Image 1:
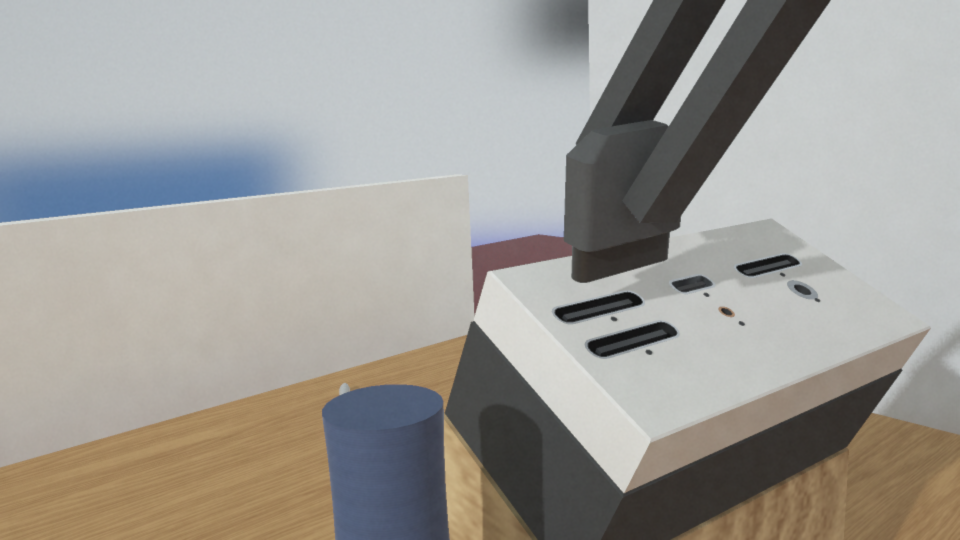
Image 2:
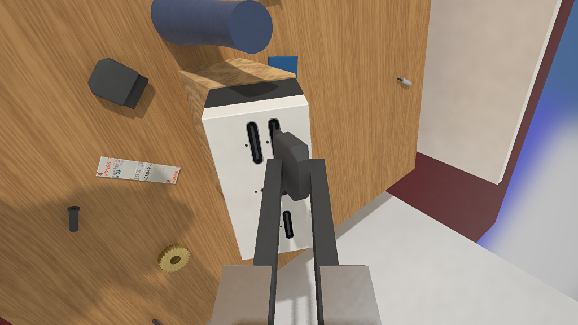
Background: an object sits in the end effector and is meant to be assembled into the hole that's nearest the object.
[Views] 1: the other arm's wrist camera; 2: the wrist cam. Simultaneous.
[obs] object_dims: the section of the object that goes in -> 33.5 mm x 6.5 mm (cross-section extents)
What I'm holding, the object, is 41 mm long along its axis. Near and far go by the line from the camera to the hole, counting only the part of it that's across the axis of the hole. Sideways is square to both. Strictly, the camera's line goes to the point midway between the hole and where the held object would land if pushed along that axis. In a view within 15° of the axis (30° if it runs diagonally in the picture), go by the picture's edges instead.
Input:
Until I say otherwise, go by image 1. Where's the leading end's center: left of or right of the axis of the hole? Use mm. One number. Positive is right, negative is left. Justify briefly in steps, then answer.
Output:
Leading end at x=620, y=267, hole at x=599, y=306
Gap along the axis ≈ 13.9 mm
Pushed straight in, it lands at x=605, y=305
Its miss has a component of 4.5 px right
Scale that way ≈ 3.39 px/mm
Offset = 4.5 / 3.39 = 1.3 mm
=> 1.3
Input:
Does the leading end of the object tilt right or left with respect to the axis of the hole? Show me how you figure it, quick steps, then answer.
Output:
Leading end at x=620, y=267
30 mm back along its center line: x=627, y=168
If it were straight, that would be at x=657, y=177
The difference has a component of 31.9 px left
At about 3.73 px/mm, that's 31.9 / 3.73 = 8.6 mm
Its rear end leans asin(8.6 / 30) = 17° that way, so its leading end points right
=> Right
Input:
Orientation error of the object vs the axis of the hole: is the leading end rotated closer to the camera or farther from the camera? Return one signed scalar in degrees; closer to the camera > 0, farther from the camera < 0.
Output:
4
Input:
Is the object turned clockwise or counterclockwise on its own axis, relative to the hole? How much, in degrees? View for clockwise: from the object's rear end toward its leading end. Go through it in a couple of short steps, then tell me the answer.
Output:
Across its leading end, its midline runs from x=574, y=280 to x=664, y=255
Matched to the hole, that would run from x=577, y=282 to x=660, y=254
So it's rolled about 5° clockwise
=> 5° clockwise
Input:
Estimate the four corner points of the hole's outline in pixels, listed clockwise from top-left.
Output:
x=550, y=309, x=631, y=290, x=646, y=303, x=564, y=324
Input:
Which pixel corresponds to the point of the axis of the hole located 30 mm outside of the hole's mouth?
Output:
x=634, y=222
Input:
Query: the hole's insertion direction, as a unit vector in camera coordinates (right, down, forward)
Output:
[-0.23, 0.81, 0.54]
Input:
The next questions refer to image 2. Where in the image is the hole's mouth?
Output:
x=276, y=140
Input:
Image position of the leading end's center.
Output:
x=278, y=153
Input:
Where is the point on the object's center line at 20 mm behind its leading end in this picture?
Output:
x=289, y=163
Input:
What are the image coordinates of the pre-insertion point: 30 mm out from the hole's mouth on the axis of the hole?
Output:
x=280, y=162
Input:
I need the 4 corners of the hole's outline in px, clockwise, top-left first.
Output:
x=268, y=120, x=278, y=118, x=283, y=159, x=274, y=161
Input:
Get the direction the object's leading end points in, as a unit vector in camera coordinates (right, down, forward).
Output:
[-0.40, -0.37, 0.84]
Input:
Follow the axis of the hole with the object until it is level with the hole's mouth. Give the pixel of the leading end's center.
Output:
x=276, y=143
